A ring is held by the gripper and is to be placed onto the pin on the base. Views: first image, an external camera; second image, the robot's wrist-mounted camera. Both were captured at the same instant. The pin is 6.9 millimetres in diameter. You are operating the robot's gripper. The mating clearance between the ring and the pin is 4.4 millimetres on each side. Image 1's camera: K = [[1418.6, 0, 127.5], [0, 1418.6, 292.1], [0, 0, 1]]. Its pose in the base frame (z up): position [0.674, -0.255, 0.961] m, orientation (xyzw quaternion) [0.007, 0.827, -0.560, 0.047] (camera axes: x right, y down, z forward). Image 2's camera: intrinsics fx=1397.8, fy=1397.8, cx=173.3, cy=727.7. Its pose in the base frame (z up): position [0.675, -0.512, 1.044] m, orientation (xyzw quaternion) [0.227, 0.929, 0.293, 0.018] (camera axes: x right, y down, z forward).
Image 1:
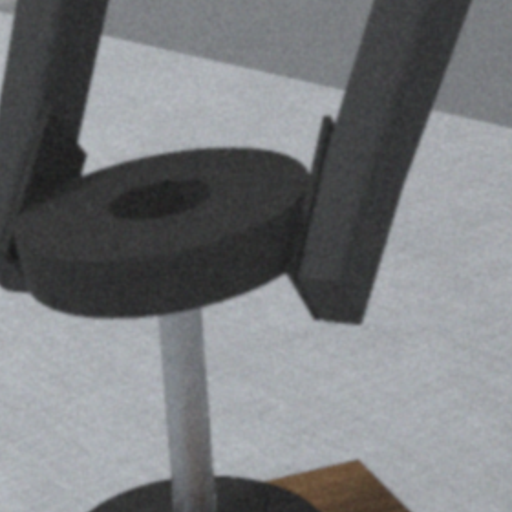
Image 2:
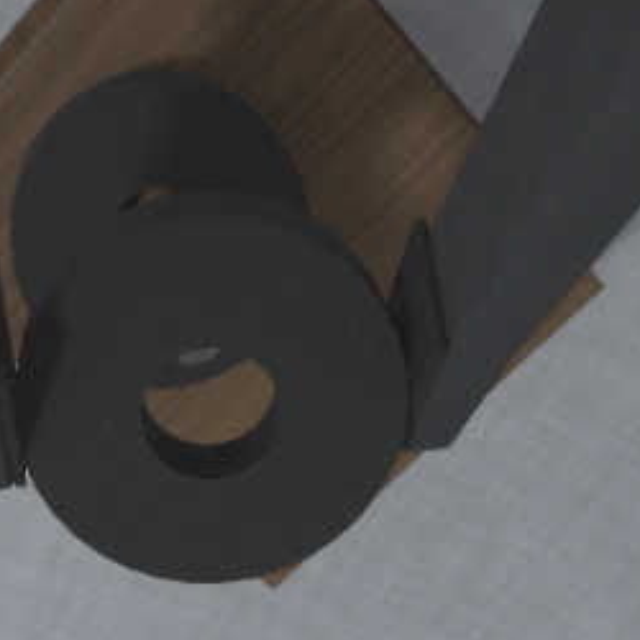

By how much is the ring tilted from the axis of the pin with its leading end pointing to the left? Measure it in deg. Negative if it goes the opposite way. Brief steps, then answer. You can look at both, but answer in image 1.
Leading end at (171, 254)
10 mm back along its center line: (158, 191)
If it were straight, that would be at (166, 190)
The difference has a component of 7.5 px to the left
At about 6.87 px/mm, that's 7.5 / 6.87 = 1.1 mm
Its back end leans asin(1.1 / 10) = 6° that way, so its leading end points to the right
Answer: -6
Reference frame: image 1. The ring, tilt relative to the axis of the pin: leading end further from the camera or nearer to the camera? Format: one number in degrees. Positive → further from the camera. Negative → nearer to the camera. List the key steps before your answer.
If it were straight, the ring would be seen about 70° from end-on
It's seen about 69° from end-on
Its back end leans 70 - 69 = 1° nearer to the camera, so its leading end points further from the camera
Answer: 1
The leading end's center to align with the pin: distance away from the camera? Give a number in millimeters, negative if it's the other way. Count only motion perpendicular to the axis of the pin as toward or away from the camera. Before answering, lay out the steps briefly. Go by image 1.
Image 1: leading end at (171, 254), pin at (178, 301)
Image 2: leading end at (208, 382), pin at (194, 337)
Let g be the gap along the axis, d the offset away from image 1's camera, and s the offset to the right in image 1
s ≈ -0.6 mm
In image 1 it looks 7.1 mm out along the axis: 0.93 g + 0.38 d = 7.1
In image 2 it looks 5.3 mm out along the axis: 0.33 g - 0.93 d - 0.14 s = 5.3
Solving: g = 8.7 mm, d = -2.5 mm
Answer: 2.5
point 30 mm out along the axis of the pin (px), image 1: (164, 110)
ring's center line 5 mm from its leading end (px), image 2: (209, 401)
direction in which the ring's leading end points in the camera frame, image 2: [-0.01, -0.61, 0.79]
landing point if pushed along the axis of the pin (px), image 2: (199, 357)
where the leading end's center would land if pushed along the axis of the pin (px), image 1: (175, 308)
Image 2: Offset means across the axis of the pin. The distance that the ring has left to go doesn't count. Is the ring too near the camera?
No
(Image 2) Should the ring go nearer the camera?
Yes
